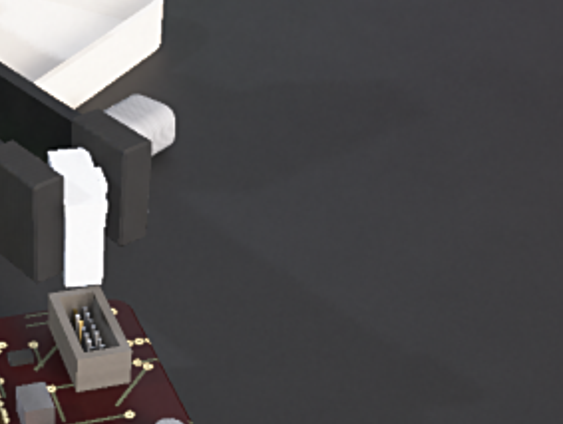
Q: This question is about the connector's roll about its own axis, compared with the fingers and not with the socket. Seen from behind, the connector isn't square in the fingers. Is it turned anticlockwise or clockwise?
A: clockwise

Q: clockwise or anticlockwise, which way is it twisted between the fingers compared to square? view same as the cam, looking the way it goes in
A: clockwise

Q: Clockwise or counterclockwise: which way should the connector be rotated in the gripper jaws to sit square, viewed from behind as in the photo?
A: Counterclockwise

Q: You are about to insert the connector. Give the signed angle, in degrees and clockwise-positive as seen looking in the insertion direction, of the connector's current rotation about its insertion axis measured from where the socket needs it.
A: +5.7°

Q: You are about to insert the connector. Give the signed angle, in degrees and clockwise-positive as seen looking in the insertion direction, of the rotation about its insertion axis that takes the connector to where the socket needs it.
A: -5.7°

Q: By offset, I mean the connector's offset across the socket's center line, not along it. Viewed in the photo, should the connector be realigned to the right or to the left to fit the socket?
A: Right
